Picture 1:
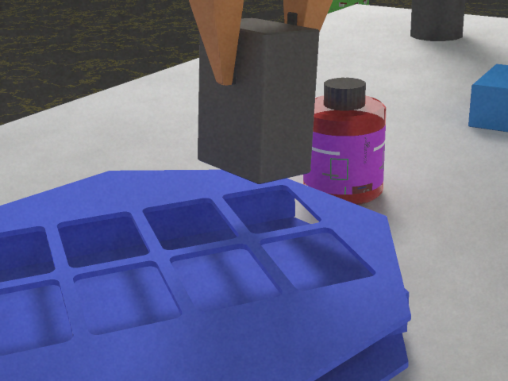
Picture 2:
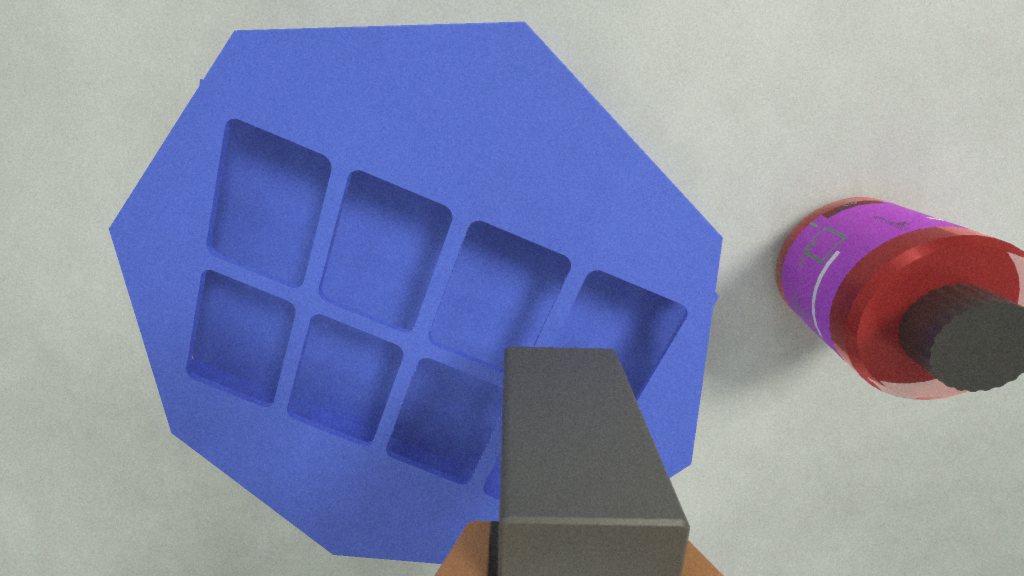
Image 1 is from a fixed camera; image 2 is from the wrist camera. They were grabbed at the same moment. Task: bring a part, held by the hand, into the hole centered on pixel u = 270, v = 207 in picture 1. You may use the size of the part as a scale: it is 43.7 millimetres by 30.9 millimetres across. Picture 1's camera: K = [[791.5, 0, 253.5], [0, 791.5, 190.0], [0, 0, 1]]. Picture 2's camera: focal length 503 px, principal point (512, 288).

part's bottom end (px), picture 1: (253, 166)
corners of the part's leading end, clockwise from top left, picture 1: (197, 160), (247, 150), (310, 172), (258, 184)
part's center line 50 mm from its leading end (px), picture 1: (257, 53)
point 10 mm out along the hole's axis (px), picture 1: (269, 188)
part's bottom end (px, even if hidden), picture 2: (556, 414)
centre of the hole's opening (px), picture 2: (608, 348)
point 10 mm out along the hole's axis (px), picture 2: (610, 363)
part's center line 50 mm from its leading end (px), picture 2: (577, 561)
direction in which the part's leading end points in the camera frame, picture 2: [0.00, -0.34, 0.94]
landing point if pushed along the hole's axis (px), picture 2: (558, 365)
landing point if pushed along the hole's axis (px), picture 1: (254, 223)
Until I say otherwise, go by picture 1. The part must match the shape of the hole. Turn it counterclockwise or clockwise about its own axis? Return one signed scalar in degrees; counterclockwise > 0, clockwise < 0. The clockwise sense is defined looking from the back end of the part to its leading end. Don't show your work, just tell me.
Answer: -20.4
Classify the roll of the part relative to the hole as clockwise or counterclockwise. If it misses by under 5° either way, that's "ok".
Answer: counterclockwise
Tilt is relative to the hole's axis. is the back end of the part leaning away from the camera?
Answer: yes
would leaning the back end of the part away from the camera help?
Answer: no
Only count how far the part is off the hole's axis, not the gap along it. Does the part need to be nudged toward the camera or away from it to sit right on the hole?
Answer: Away from it
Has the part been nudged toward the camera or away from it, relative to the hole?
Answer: Toward it
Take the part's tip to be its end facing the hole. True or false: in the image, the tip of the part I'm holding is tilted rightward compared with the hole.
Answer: False
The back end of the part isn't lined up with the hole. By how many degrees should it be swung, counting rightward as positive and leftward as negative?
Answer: -3.9°
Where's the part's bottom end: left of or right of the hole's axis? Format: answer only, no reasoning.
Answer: left
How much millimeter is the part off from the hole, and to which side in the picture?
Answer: 7.3 mm to the left
